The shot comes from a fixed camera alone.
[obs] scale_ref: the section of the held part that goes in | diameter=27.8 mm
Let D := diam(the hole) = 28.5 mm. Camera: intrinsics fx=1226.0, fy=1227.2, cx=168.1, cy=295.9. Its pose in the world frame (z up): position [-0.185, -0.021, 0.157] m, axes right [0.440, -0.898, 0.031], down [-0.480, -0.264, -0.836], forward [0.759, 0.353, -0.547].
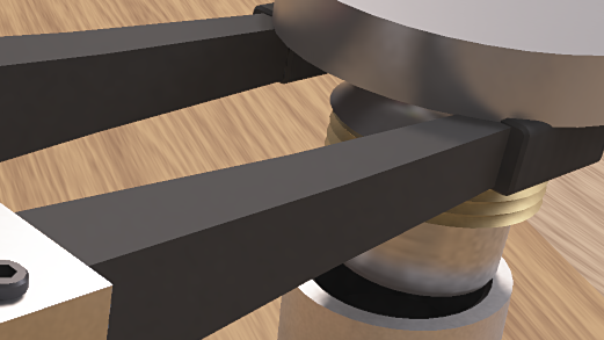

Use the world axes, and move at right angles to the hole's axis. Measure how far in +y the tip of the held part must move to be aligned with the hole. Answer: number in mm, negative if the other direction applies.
1.2
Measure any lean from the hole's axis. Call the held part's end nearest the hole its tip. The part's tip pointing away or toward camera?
toward
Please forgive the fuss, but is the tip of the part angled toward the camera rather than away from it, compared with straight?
Yes
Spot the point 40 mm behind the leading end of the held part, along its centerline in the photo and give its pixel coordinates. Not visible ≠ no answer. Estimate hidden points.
[471, 18]
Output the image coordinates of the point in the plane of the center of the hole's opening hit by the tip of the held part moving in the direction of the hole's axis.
[409, 260]
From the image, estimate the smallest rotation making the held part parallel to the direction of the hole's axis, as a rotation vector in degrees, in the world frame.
[-4, -4, 0]
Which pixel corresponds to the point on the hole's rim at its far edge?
[404, 224]
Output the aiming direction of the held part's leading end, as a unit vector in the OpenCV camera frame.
[-0.12, 0.85, 0.52]
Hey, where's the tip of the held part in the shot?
[411, 253]
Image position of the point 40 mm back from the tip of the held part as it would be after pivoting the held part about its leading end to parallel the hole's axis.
[449, 19]
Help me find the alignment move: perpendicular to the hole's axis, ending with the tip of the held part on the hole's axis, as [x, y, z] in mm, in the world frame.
[-2.7, 1.2, 0.0]
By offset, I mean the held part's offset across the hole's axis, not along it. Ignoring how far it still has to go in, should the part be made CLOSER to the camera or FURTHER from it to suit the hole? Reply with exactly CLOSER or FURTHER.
CLOSER
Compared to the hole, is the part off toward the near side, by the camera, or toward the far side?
Toward the far side, 2.4 mm.
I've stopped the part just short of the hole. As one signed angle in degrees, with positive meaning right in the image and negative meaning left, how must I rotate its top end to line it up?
-4.5°
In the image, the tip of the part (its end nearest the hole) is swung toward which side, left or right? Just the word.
left
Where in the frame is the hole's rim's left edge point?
[311, 253]
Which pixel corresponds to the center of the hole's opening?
[397, 266]
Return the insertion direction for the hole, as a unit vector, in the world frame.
[0.00, 0.00, -1.00]
